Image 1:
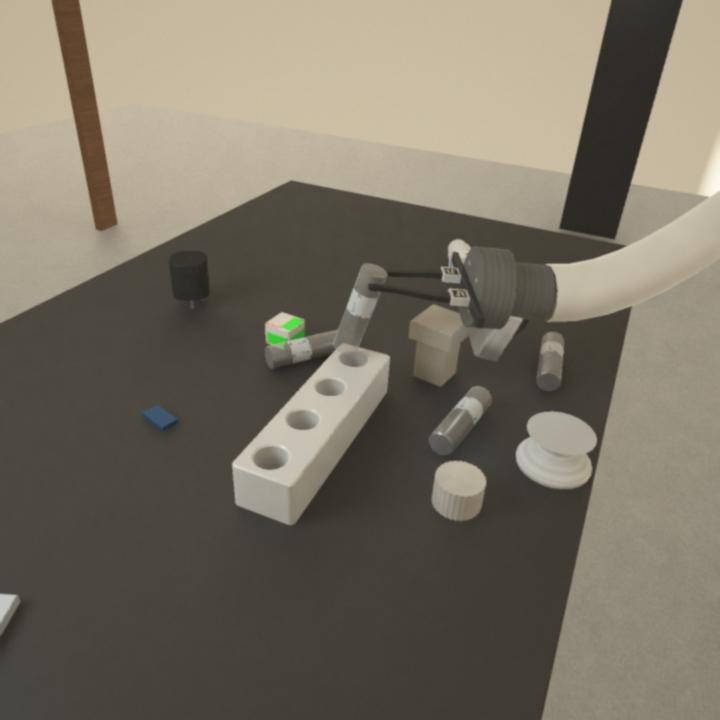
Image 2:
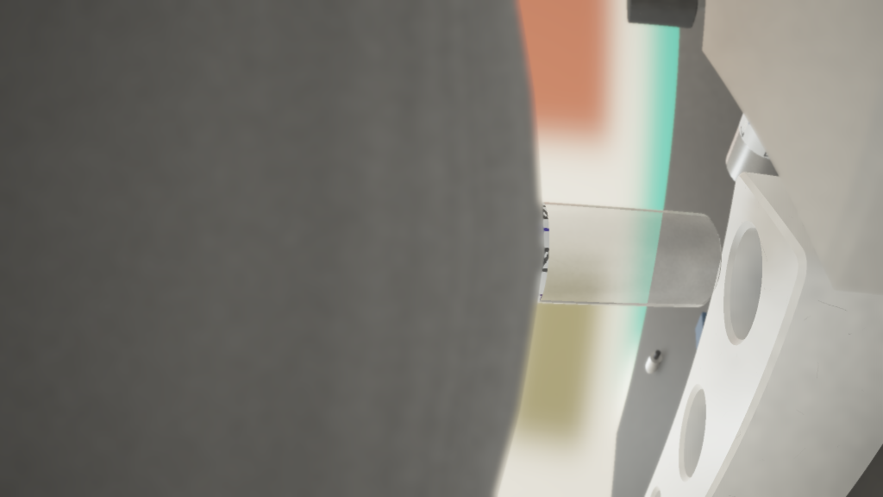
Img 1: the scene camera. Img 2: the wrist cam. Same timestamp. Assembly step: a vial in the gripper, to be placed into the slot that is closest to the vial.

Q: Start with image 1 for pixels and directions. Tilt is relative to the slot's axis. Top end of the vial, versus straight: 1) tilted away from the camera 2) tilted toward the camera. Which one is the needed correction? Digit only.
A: 1
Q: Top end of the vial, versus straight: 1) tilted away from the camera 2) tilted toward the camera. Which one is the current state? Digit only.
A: 2
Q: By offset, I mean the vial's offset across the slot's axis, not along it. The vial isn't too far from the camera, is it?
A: Yes, it is.
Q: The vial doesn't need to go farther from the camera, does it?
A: No, it doesn't.
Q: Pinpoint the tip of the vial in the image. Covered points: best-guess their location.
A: (344, 347)
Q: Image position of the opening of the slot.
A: (354, 358)
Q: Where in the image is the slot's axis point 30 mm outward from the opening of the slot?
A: (355, 331)
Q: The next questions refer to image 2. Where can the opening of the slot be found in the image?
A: (741, 283)
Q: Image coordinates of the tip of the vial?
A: (700, 260)
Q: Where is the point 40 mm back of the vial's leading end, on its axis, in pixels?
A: (555, 253)
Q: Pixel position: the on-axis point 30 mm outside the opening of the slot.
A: (625, 271)
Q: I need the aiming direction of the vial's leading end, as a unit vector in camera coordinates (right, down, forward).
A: [1.00, 0.05, -0.02]
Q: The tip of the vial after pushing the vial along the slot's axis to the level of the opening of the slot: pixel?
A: (732, 263)
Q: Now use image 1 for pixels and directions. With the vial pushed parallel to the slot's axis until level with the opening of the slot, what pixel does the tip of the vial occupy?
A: (344, 355)
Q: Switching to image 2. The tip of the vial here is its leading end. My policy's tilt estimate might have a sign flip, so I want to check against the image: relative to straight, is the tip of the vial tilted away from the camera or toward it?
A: The tip is tilted away from the camera.
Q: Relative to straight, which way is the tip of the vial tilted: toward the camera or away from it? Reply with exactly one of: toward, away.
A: away
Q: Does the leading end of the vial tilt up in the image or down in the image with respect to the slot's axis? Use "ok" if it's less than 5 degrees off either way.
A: ok
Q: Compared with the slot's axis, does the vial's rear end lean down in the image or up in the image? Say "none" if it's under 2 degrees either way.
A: down
